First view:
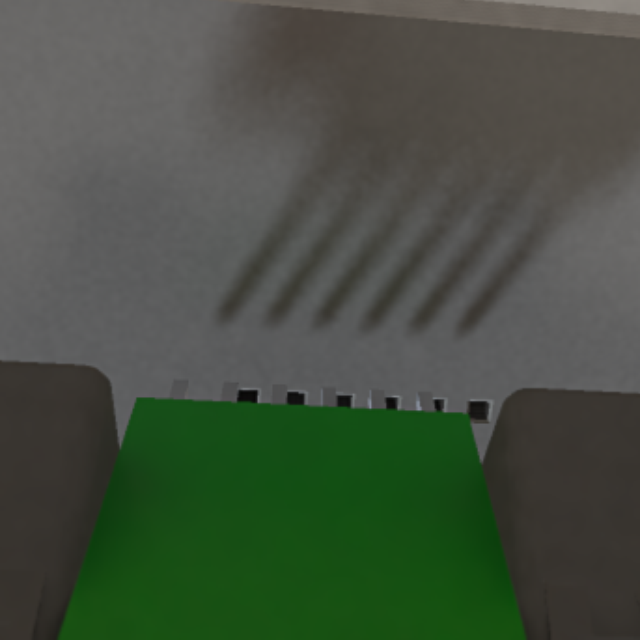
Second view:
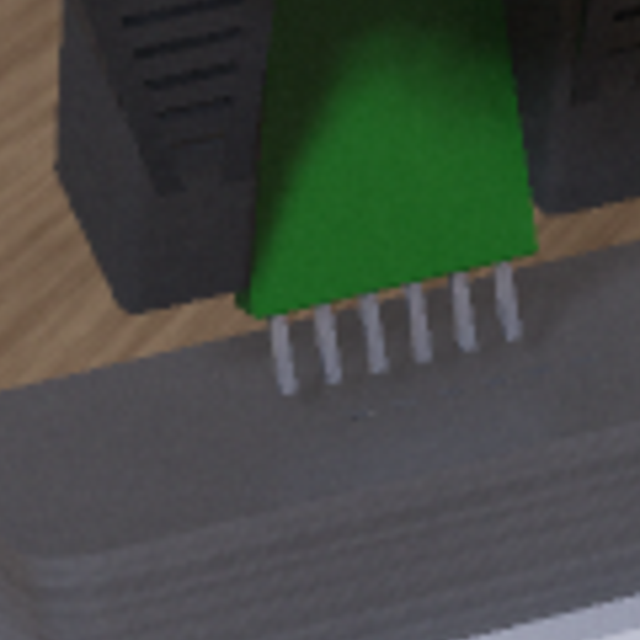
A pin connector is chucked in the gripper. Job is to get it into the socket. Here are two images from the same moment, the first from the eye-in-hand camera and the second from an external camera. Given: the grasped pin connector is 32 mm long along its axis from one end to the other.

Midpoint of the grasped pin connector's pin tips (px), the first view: [304, 392]
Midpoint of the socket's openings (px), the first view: [364, 406]
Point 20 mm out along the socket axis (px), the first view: [376, 560]
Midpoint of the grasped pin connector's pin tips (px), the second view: [400, 364]
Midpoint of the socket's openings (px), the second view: [473, 386]
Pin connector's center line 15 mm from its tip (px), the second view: [371, 168]
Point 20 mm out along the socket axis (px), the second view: [436, 125]
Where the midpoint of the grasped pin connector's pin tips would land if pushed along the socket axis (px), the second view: [404, 395]
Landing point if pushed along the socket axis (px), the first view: [304, 378]
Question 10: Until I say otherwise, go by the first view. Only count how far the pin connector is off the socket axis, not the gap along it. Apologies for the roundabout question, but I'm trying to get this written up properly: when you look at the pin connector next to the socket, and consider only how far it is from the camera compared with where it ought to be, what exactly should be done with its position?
Move it farther from the camera
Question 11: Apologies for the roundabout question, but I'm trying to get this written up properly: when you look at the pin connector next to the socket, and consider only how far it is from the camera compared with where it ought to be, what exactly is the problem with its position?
It's too close to the camera
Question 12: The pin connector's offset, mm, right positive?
-4 mm
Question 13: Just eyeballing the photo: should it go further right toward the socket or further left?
It should go further right.
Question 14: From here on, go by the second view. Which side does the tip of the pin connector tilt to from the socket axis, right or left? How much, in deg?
0°
